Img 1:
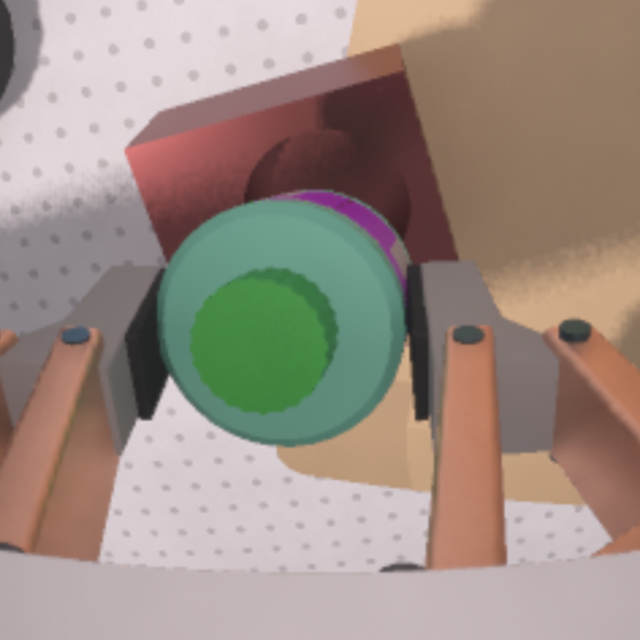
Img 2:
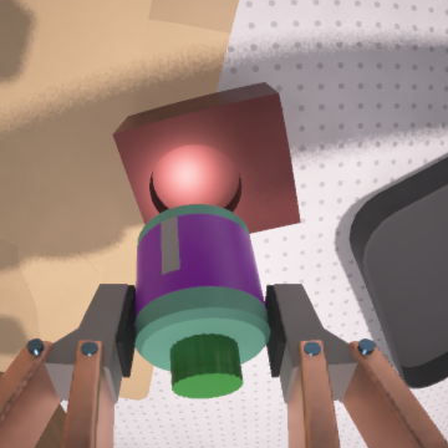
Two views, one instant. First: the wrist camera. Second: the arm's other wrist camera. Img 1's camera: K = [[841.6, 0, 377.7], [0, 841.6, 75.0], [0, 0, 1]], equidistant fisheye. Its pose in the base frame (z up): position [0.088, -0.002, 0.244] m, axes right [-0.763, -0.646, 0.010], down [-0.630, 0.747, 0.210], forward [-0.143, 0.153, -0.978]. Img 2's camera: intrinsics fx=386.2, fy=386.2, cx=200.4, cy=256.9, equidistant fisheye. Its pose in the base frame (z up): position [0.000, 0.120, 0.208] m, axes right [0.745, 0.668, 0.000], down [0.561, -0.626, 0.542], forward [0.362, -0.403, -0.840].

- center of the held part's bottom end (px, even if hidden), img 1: x=316, y=286
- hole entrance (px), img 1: x=326, y=209
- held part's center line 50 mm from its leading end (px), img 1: x=265, y=339
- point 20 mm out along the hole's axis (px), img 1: x=322, y=240
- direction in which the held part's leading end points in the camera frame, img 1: [0.08, 0.09, 0.99]
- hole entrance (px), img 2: x=195, y=189
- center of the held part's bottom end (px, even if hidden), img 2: x=193, y=242
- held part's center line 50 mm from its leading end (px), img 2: x=206, y=370
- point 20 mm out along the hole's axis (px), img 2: x=195, y=207
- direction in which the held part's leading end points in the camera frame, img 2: [-0.08, -0.76, 0.64]
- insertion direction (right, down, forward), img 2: [0.00, -0.54, 0.84]
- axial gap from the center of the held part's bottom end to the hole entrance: 47 mm
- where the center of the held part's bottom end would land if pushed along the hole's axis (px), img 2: x=195, y=191
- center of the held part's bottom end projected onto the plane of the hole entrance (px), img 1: x=327, y=205
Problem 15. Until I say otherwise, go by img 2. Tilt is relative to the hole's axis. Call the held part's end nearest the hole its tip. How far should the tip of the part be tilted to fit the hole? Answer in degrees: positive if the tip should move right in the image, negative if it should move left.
+5.4°
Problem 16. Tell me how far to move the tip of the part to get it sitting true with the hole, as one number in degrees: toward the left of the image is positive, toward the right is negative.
-5.4°
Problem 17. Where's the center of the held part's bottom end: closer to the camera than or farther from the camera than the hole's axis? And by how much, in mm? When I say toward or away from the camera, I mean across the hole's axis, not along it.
farther, 1 mm
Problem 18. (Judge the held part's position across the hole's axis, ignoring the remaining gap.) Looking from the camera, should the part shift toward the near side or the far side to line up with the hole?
Near side
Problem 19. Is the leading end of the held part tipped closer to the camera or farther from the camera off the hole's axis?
closer
